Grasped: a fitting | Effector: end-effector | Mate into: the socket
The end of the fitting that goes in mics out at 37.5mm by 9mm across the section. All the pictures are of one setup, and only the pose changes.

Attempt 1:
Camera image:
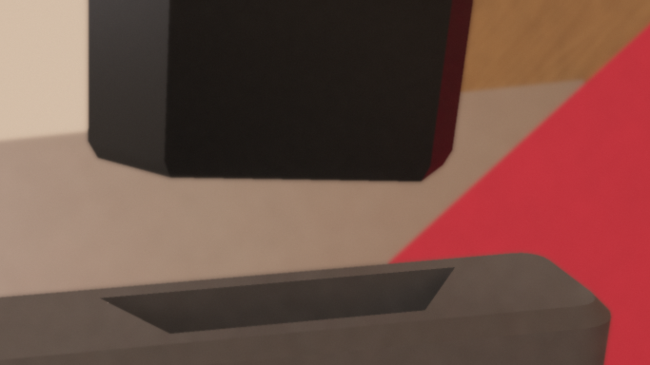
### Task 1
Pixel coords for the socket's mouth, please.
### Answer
(289, 301)
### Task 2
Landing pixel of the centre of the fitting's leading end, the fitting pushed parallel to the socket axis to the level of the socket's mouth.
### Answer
(289, 301)

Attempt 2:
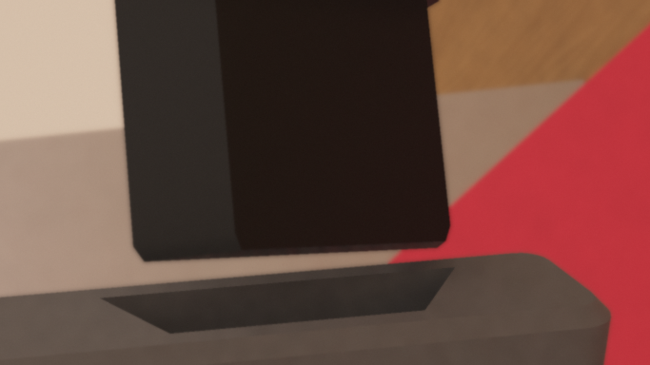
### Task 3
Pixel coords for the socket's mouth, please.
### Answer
(289, 301)
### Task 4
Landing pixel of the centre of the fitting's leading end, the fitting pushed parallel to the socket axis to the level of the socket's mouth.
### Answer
(326, 296)

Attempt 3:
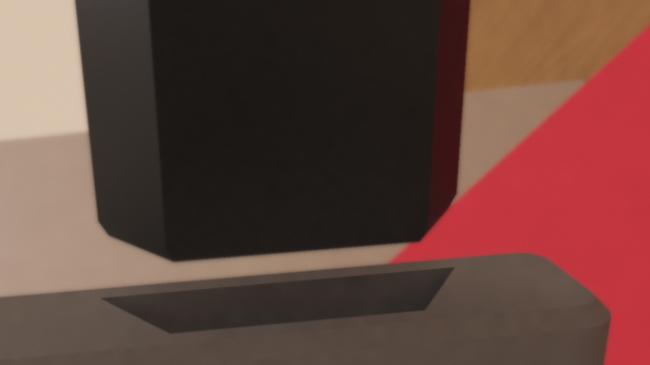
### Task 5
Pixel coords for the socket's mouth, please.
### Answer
(289, 301)
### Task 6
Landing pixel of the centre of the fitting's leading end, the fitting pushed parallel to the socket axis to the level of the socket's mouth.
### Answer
(290, 300)

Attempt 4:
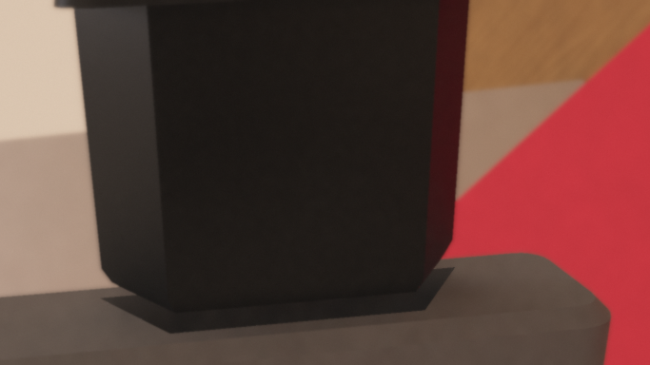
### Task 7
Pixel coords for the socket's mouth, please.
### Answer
(289, 301)
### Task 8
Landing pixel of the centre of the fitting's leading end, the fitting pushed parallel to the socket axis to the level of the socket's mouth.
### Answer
(289, 301)

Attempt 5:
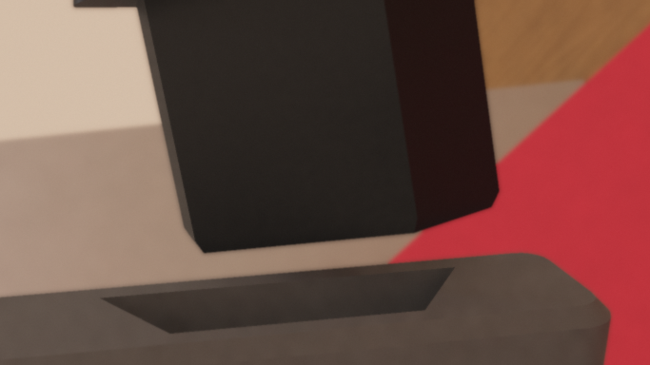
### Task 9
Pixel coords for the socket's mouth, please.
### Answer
(289, 301)
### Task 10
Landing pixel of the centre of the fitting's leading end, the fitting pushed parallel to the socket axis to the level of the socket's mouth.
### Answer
(315, 271)

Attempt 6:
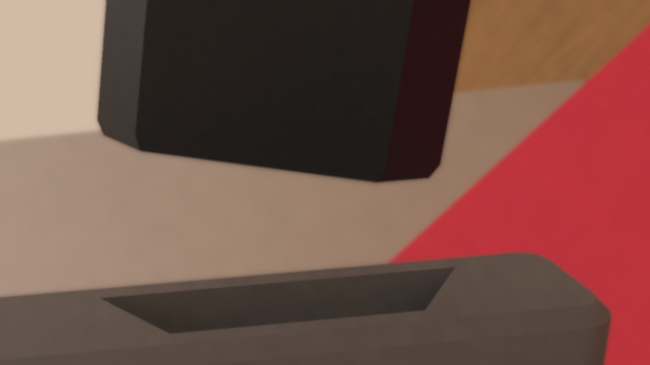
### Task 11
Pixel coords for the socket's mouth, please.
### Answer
(289, 301)
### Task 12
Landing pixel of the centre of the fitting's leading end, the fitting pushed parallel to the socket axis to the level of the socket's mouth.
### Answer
(263, 276)

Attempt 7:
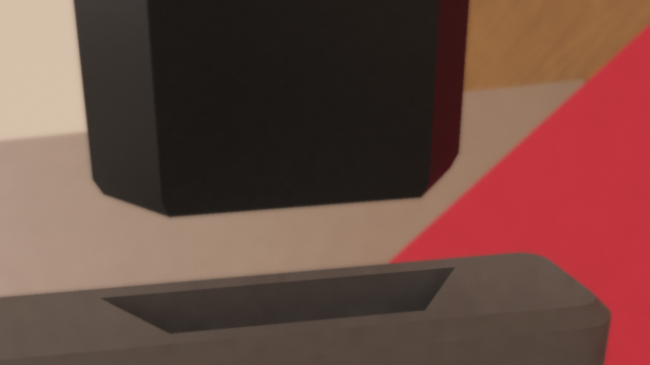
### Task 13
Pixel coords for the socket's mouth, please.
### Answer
(289, 301)
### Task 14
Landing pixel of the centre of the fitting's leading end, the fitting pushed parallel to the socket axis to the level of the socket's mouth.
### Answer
(289, 301)

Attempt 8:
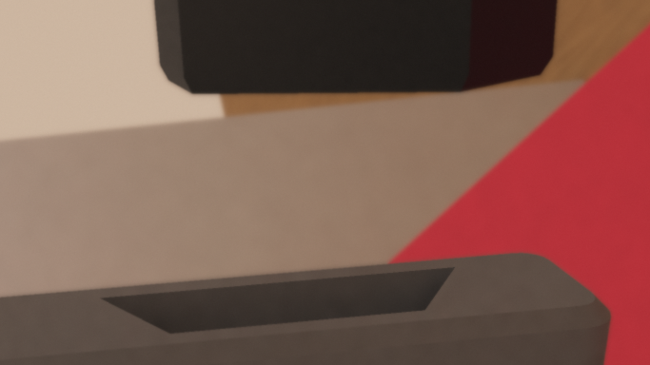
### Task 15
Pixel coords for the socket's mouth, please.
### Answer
(289, 301)
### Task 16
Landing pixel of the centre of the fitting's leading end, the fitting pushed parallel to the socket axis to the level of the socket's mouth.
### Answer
(328, 303)
